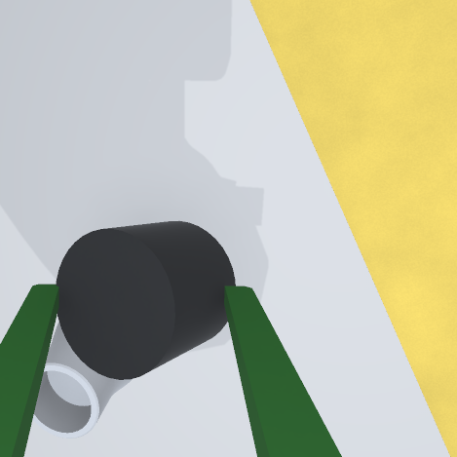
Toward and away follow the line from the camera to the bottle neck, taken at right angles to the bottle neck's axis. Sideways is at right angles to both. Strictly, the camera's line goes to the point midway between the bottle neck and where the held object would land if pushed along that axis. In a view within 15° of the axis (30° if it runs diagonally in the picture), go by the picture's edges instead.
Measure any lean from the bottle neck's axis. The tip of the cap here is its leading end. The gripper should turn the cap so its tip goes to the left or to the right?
So the tip goes to the left.
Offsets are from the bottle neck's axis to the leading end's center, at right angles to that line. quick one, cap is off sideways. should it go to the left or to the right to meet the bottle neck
to the left
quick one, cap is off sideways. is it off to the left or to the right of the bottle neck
to the right
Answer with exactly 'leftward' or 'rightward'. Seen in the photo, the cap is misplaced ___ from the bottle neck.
rightward
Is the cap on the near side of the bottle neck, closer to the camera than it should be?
Yes
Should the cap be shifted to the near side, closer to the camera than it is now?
No
